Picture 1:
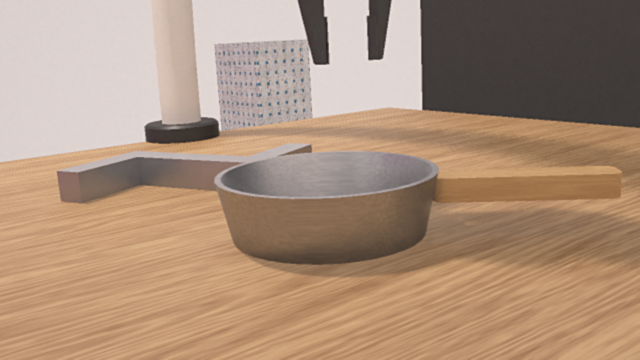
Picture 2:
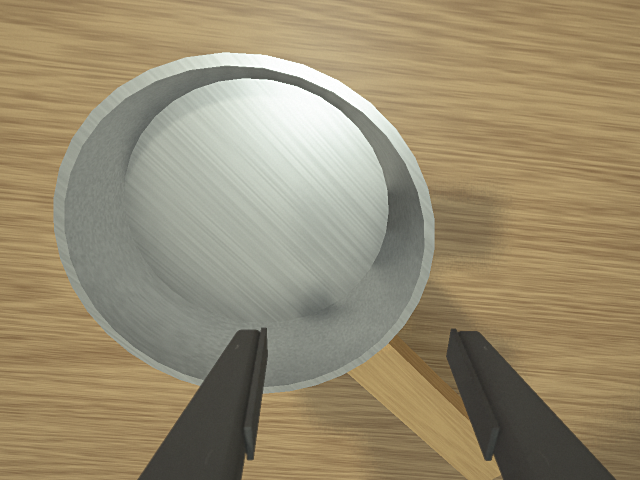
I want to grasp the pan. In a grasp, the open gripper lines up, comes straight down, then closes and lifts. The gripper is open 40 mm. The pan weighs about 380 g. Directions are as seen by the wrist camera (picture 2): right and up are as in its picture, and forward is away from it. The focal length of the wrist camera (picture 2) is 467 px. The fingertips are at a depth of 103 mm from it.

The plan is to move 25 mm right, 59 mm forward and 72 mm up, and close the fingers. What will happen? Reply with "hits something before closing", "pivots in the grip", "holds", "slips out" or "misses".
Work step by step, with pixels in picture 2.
Open fingertips: [360, 95] and [474, 97]
Their height above the table: 13 mm
Way in: a finger hits the pan at [366, 107].
Answer: hits something before closing

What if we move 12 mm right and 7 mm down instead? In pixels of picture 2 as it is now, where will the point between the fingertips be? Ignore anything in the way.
[413, 371]

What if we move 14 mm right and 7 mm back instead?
[428, 349]

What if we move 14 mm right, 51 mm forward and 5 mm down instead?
[386, 322]

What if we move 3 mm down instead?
[358, 355]

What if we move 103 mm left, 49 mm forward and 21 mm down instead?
[29, 373]

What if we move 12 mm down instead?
[358, 394]

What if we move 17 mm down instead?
[358, 420]
